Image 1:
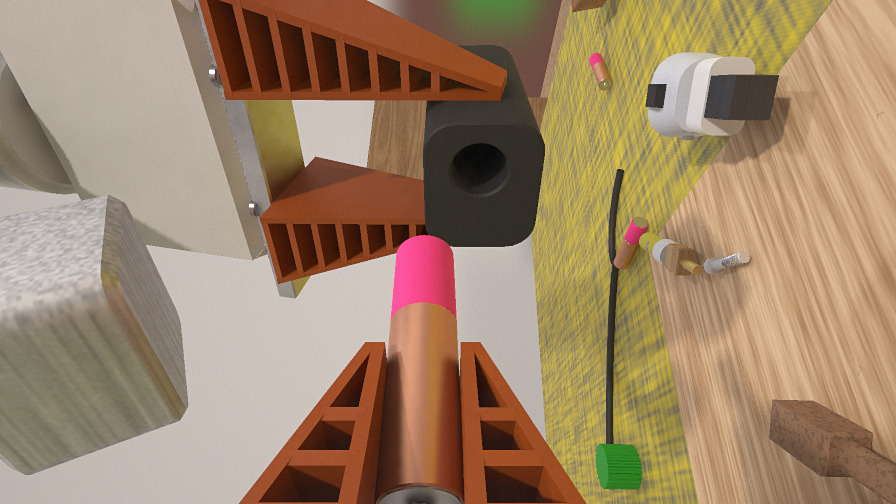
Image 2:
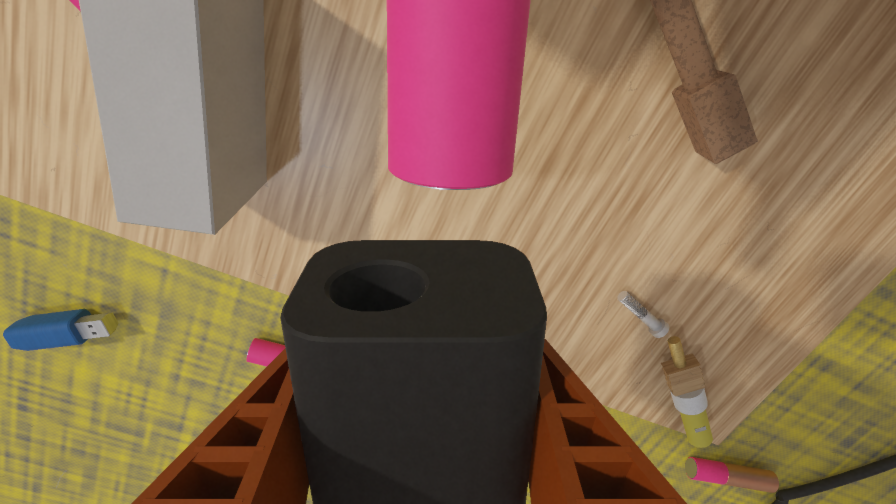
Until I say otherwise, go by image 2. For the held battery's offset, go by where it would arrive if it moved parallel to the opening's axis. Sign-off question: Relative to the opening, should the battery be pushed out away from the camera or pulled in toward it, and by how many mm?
Out away from the camera, 11.2 mm
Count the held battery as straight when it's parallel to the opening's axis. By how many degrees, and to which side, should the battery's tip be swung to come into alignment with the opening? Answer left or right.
2 degrees, right
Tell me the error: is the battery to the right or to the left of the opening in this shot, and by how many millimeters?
To the right, 7.6 millimeters
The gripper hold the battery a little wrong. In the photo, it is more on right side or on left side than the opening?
Right side
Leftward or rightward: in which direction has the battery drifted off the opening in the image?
Rightward
